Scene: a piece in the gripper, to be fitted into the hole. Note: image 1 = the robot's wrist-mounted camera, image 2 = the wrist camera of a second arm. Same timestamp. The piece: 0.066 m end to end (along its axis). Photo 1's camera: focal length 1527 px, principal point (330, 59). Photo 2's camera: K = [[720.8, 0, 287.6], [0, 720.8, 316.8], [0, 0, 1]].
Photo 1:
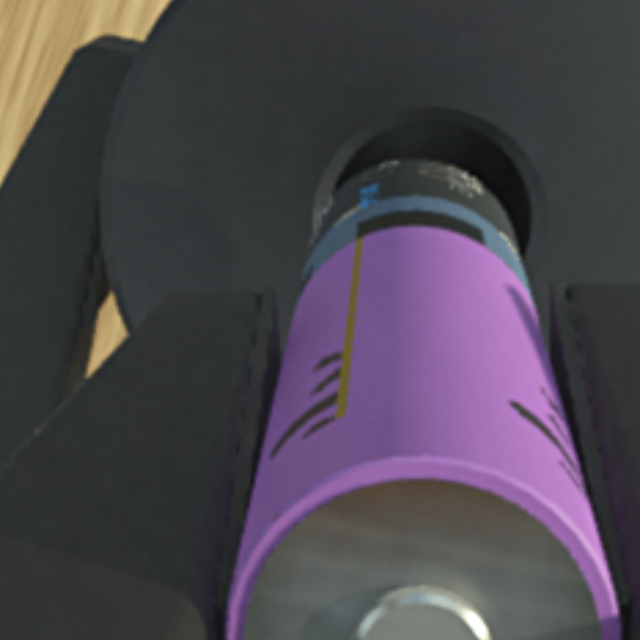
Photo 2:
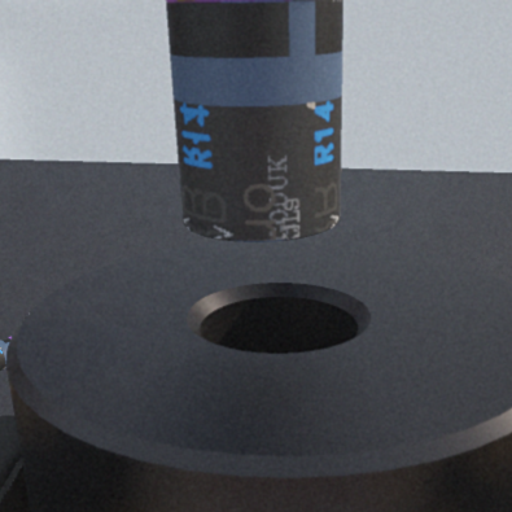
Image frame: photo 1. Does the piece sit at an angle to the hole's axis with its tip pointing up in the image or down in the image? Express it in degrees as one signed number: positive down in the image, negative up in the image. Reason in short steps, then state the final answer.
Tip at (412, 259)
50 mm back along its center line: (418, 506)
If it were straight, that would be at (435, 494)
The difference has a component of 11.5 px down in the image
At about 17.06 px/mm, that's 11.5 / 17.06 = 0.7 mm
Its back end leans asin(0.7 / 50) = 1° that way, so its tip points up in the image
=> -1
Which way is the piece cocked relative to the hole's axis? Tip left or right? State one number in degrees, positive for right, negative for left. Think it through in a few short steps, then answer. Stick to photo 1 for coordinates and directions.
Tip at (412, 259)
50 mm back along its center line: (418, 506)
If it were straight, that would be at (435, 494)
The difference has a component of 16.8 px left
At about 18.01 px/mm, that's 16.8 / 18.01 = 0.9 mm
Its back end leans asin(0.9 / 50) = 1° that way, so its tip points right
=> +1
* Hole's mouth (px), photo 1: (430, 223)
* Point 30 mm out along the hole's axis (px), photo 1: (445, 316)
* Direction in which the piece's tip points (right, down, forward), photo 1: [0.05, -0.15, 0.99]
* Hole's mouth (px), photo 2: (279, 314)
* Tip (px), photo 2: (261, 220)
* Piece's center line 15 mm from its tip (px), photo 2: (257, 85)
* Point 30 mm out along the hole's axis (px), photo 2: (277, 56)
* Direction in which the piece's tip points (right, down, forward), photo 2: [0.02, 0.91, 0.40]
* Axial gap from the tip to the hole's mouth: 12.1 mm
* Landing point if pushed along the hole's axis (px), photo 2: (263, 316)
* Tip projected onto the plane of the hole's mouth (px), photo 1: (409, 226)
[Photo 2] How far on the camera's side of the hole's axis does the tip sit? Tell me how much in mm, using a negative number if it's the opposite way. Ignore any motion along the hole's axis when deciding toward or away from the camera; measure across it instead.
+0.7
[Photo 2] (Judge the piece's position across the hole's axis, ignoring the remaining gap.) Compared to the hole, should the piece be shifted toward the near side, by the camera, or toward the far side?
Toward the far side, 0.7 mm.
